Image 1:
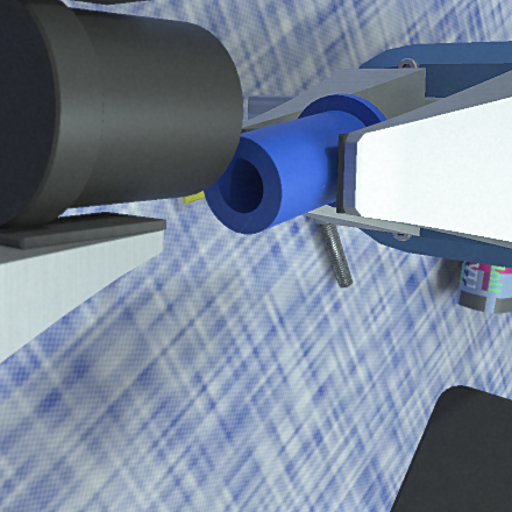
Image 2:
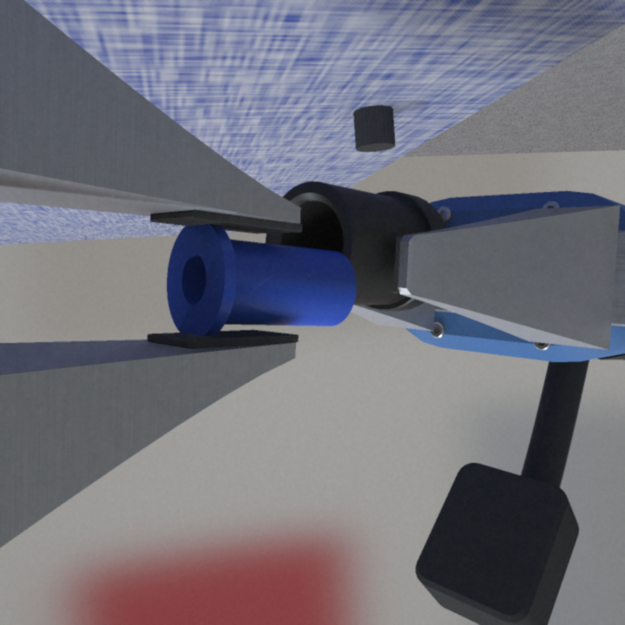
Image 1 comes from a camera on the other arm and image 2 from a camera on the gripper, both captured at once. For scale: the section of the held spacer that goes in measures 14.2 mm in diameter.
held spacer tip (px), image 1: (240, 185)
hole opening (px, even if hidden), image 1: (177, 109)
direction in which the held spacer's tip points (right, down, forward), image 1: [-0.64, 0.17, -0.75]
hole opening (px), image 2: (305, 243)
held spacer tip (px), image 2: (330, 288)
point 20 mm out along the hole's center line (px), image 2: (229, 235)
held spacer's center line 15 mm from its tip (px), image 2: (265, 284)
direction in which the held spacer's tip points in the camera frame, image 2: [0.77, 0.03, 0.63]
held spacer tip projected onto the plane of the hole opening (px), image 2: (343, 289)
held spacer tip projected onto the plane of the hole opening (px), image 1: (223, 187)
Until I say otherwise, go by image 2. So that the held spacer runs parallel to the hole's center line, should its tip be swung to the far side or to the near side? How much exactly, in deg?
8° to the far side
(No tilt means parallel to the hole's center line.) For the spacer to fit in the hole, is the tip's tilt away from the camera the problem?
No
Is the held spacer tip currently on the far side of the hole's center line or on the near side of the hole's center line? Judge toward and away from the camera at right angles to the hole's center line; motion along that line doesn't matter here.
near side
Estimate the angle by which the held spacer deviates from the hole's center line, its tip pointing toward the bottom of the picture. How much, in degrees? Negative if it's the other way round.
1
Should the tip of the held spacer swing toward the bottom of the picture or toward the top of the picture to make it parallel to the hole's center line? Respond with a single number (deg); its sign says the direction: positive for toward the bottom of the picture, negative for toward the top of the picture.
-1
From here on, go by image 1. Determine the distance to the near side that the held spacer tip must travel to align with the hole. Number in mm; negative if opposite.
-8.1
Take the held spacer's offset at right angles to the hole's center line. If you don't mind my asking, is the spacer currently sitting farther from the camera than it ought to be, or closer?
closer
